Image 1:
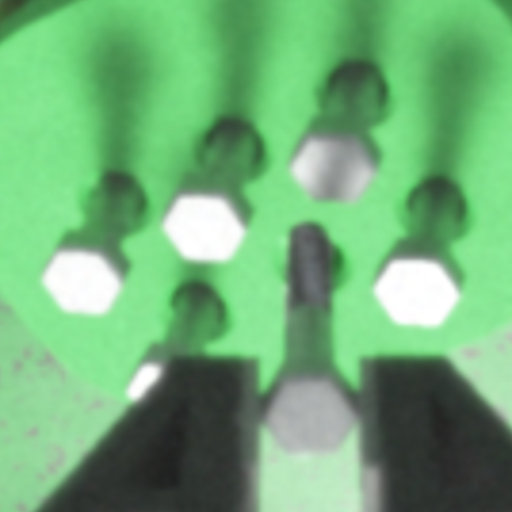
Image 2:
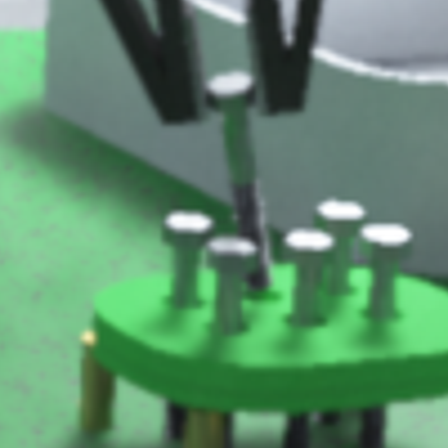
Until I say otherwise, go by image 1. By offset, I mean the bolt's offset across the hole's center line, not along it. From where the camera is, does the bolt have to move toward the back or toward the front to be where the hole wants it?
back
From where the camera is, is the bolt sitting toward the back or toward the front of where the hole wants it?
front
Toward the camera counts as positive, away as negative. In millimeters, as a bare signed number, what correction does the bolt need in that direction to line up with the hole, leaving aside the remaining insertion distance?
-3.8
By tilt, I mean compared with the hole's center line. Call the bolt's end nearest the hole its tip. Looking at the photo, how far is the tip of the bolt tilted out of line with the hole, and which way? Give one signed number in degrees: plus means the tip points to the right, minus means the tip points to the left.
-7°
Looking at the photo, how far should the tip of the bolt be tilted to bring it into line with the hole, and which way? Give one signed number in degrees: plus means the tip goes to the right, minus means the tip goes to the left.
7°
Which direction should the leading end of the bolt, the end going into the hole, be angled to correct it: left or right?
right
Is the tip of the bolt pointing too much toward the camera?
No
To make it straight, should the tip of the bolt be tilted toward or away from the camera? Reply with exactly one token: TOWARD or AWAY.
TOWARD
